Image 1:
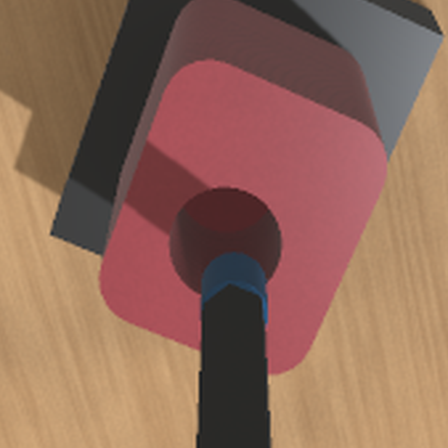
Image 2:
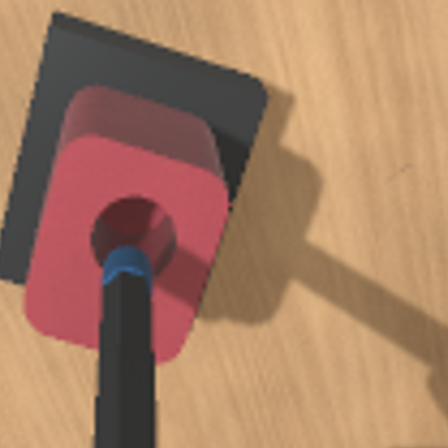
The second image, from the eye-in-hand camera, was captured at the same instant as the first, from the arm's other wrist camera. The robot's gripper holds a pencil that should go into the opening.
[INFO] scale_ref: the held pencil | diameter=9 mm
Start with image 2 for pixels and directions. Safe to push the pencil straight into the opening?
Yes. It's lined up and straight, so push it straight in.
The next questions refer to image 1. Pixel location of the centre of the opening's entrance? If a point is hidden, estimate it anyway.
[225, 245]
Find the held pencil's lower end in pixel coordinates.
[234, 282]
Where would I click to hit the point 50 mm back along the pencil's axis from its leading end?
[234, 423]
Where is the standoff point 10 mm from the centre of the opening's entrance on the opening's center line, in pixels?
[224, 266]
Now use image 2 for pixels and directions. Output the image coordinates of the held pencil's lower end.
[127, 269]
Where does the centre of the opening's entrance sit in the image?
[133, 241]
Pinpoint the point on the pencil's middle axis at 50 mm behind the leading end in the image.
[126, 373]
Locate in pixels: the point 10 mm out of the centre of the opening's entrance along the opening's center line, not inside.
[134, 256]
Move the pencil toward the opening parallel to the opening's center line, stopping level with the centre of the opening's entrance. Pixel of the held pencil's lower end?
[127, 242]
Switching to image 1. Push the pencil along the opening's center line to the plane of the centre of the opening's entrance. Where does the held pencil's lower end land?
[234, 244]
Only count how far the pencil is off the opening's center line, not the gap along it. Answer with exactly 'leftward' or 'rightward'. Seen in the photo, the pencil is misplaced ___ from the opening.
rightward
